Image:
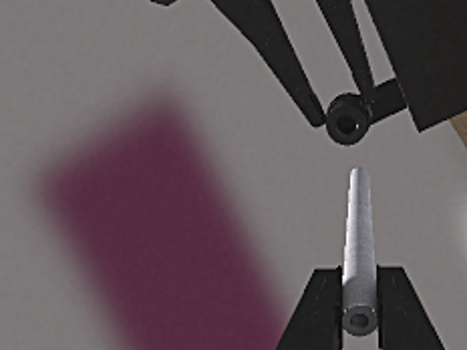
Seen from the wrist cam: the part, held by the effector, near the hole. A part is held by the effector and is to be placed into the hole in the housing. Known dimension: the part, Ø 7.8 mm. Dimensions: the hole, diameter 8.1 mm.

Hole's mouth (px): (346, 125)
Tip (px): (359, 175)
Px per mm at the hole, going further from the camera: 2.2
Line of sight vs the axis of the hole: 14°
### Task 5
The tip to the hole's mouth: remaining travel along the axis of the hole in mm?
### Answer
Can't tell exactly when looking along the axis: probably 0 to 20 mm. A side view would help.
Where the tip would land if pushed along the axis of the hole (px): (360, 171)
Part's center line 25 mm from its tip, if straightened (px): (357, 196)
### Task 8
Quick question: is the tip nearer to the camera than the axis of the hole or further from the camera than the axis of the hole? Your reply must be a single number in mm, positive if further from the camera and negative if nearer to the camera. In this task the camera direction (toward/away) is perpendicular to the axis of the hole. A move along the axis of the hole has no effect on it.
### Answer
+19.6
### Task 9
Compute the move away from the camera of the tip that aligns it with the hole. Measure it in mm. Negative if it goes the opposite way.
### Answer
-19.6
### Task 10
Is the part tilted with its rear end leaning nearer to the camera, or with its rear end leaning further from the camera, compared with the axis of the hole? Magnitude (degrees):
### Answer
5° nearer
